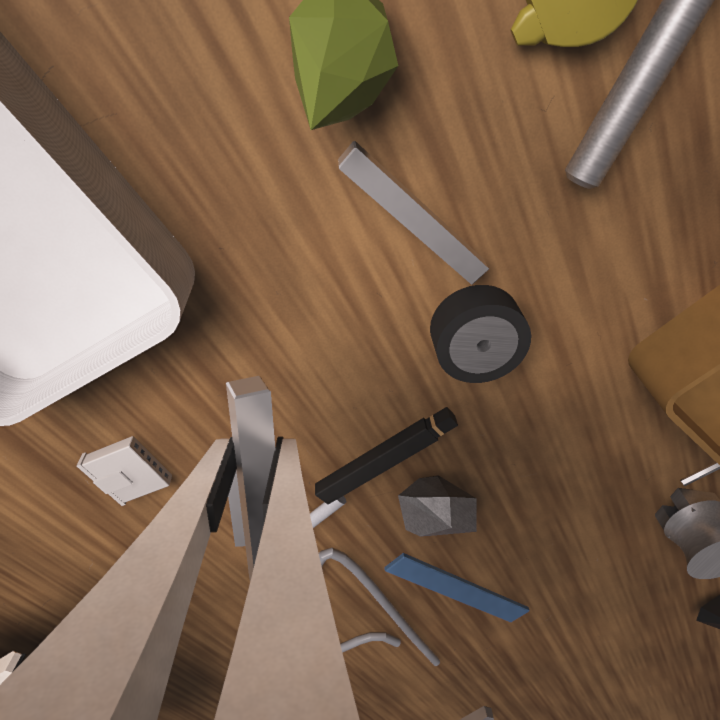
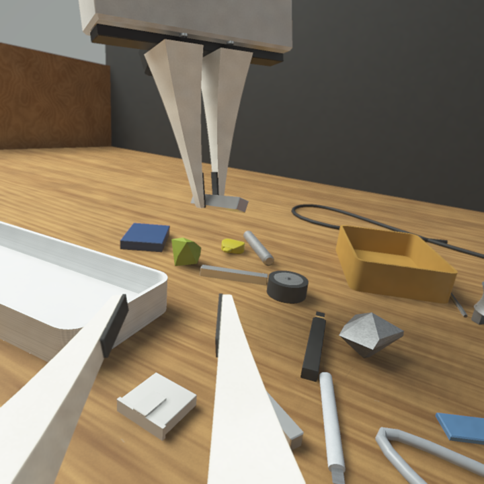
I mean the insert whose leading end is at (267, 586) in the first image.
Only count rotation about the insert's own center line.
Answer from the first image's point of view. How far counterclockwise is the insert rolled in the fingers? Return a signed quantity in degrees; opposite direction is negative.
25
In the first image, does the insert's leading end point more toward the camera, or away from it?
Away
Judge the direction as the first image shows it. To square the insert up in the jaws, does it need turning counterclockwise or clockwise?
Clockwise
